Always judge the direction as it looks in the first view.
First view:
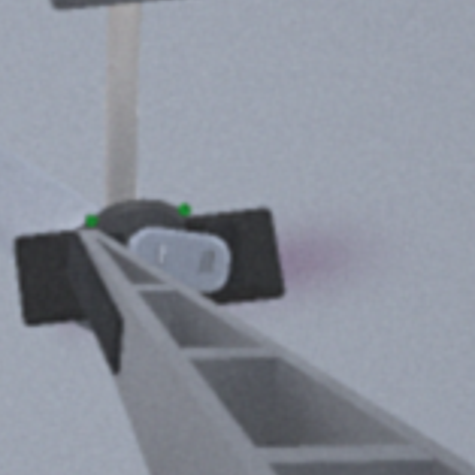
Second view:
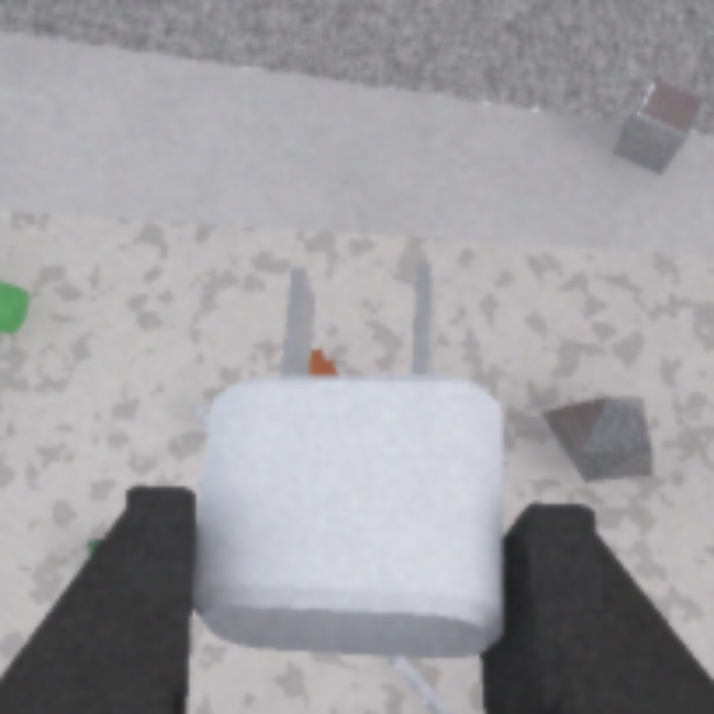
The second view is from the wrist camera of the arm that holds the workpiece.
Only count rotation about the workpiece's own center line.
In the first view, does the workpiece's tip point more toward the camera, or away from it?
Toward
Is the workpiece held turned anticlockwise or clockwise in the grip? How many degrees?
Clockwise, 15°
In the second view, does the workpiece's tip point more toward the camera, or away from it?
Away
